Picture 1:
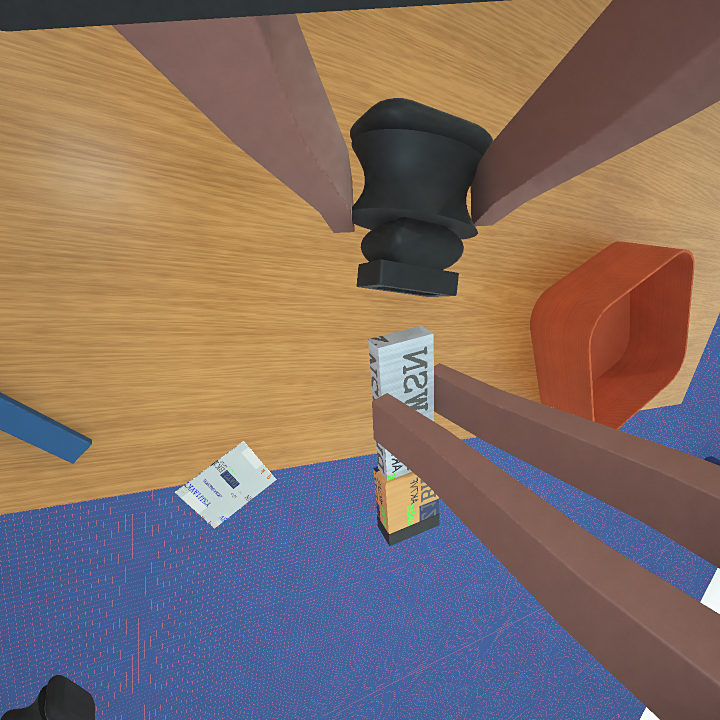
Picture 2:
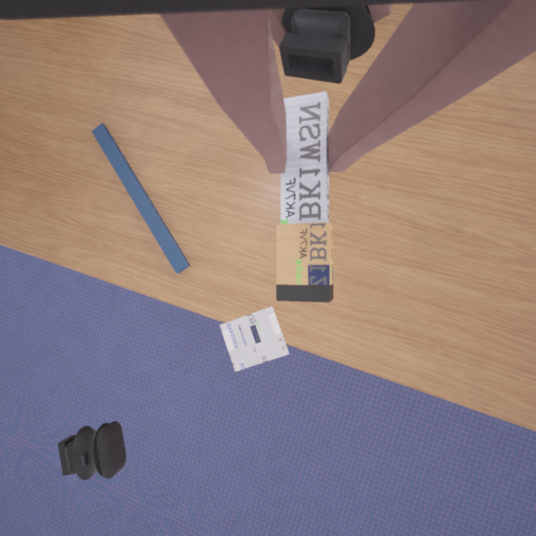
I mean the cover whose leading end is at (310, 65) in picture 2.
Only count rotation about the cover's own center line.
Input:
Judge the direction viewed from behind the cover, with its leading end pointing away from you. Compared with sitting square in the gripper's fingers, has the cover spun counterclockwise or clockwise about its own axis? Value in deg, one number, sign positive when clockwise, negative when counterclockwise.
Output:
-27
